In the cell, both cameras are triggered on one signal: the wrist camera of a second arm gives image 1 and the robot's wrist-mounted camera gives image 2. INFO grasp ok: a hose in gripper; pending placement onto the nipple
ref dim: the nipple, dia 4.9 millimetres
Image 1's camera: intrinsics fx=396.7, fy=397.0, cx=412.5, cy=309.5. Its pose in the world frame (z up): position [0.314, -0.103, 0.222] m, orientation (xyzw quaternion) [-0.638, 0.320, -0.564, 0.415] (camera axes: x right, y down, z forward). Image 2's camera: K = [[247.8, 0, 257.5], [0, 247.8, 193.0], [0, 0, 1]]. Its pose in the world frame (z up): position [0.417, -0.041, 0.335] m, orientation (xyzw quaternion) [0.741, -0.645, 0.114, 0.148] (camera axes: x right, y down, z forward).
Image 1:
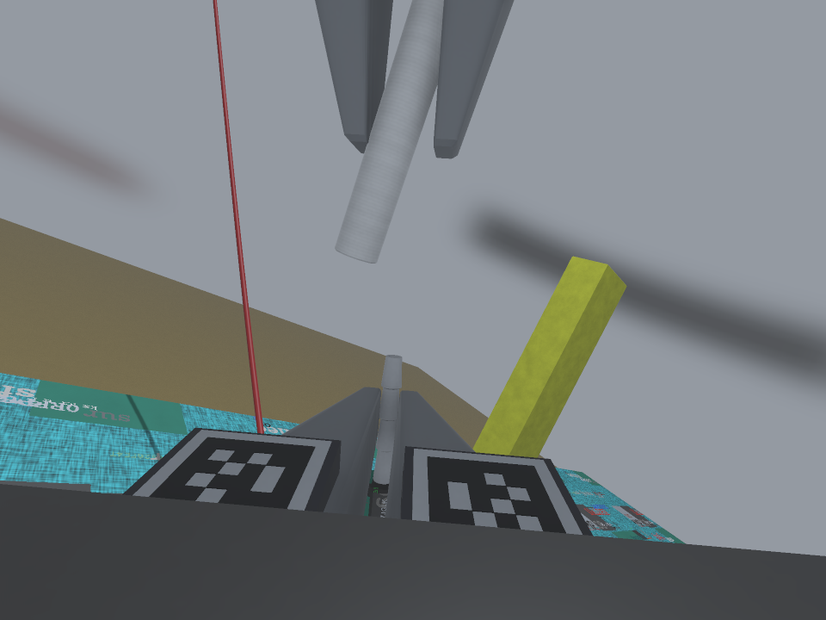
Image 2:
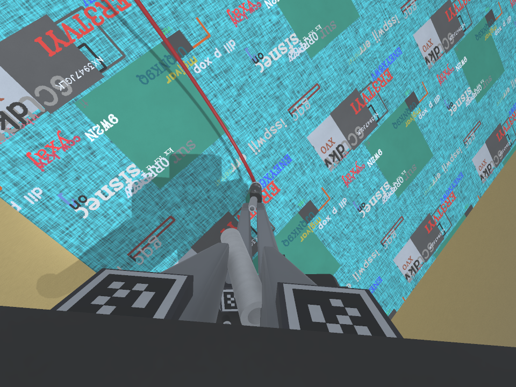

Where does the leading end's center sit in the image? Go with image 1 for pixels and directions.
[355, 256]
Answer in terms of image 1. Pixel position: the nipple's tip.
[394, 356]
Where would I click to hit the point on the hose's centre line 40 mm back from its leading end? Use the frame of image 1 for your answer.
[421, 54]
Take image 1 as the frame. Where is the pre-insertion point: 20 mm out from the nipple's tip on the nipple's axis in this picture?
[401, 270]
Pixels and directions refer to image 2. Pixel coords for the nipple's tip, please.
[252, 208]
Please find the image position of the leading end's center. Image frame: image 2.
[230, 237]
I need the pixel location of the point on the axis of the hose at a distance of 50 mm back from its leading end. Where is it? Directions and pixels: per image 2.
[256, 314]
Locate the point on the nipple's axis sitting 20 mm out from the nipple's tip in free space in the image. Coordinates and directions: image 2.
[250, 217]
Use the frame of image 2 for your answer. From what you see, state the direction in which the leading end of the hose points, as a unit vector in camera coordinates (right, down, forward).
[-0.25, -0.26, 0.93]
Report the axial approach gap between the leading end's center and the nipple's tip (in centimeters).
2.19 cm
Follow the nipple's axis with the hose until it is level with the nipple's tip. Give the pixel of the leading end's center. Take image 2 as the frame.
[235, 224]
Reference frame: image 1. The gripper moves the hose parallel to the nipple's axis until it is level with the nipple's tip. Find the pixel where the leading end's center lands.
[347, 360]
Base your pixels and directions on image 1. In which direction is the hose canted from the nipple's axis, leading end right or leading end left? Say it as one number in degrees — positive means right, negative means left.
-14
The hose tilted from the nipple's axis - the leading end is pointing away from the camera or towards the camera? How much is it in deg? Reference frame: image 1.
Away, 9 deg
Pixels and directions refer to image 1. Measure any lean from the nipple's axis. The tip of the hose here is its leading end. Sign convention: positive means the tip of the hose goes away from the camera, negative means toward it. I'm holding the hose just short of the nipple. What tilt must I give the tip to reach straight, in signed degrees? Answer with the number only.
-9
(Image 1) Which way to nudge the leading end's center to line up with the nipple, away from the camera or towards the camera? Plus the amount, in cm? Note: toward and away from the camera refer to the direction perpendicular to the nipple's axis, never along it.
Away, 0.79 cm
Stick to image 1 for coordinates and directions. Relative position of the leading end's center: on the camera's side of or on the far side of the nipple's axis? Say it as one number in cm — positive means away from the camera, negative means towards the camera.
-0.79
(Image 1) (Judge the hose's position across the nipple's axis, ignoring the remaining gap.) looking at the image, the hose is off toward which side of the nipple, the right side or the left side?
the left side
